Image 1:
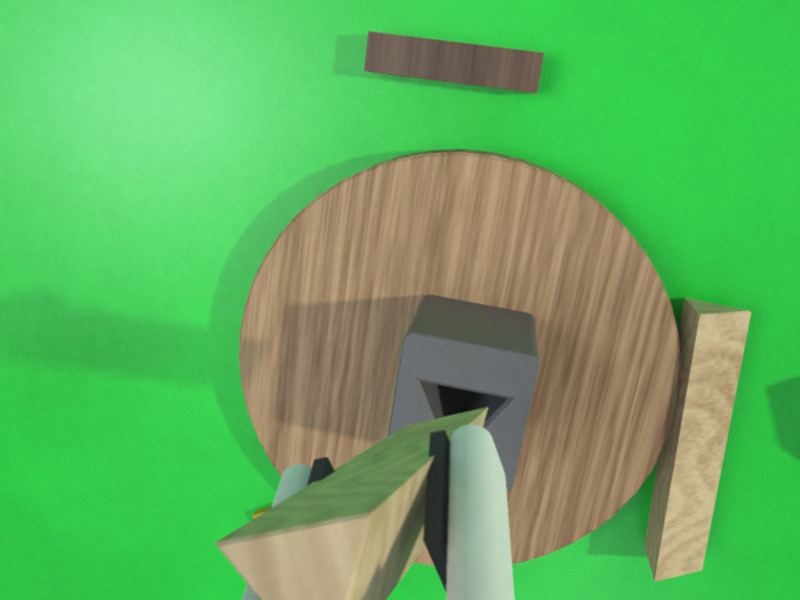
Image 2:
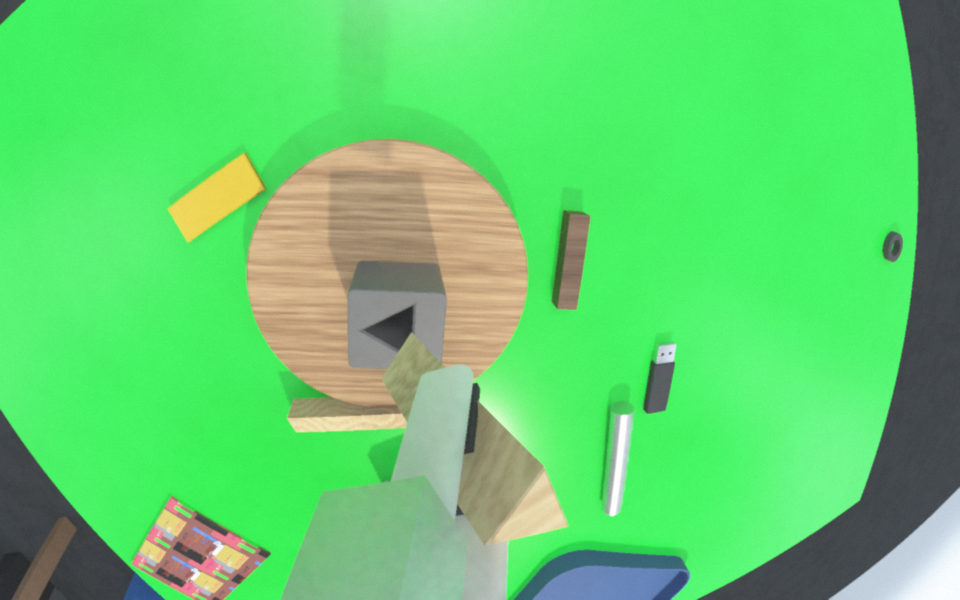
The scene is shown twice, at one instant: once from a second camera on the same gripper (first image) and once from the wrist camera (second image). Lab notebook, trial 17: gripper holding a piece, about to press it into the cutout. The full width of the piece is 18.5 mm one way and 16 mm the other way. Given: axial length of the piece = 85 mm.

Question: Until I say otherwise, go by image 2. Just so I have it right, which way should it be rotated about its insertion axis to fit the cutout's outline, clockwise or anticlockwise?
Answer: Clockwise
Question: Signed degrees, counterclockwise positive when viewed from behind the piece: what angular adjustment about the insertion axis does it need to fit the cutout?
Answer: -26.4
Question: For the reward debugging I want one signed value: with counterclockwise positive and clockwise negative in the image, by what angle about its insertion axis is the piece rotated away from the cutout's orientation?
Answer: 26.4°
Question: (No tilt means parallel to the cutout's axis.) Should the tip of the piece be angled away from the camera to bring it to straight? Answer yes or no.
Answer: no
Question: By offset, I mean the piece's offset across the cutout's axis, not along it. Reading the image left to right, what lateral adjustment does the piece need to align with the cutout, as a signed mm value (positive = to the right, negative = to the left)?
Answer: -4.7 mm
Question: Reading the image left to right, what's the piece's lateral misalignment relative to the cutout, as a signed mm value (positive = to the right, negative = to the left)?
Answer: +4.7 mm
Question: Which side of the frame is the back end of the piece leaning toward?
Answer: Right
